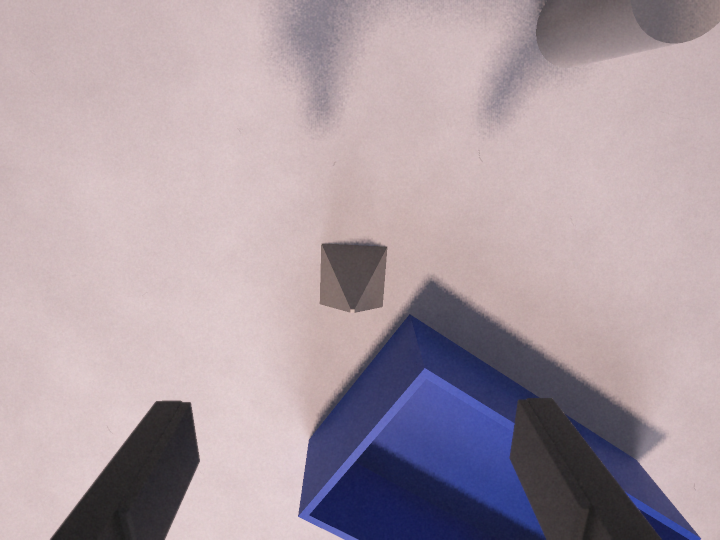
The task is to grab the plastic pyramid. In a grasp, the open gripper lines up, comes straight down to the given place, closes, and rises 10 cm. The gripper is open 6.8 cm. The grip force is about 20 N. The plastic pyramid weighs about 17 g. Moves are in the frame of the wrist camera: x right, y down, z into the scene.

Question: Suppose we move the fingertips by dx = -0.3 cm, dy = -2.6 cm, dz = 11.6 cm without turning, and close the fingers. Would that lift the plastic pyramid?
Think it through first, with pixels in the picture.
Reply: Open fingertips: (281, 287) and (422, 286)
Their height above the table: 2.6 cm
Way in: clear.
The fingers overlap it by 1.9 cm from their tips.
Width at the pads: 1.5 cm
Once gripped, the pads press on it about 20° from head-on.
Weight: about 17 g
Center of mass: (352, 284), 0.2 cm horizontally from the middle of where it's gripped
The pads can hold that.
Answer: Yes

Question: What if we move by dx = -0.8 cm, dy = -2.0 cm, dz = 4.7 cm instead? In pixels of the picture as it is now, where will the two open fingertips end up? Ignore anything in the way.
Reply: (227, 314) and (438, 313)

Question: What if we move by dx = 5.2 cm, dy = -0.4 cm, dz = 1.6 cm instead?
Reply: (428, 390) and (697, 389)
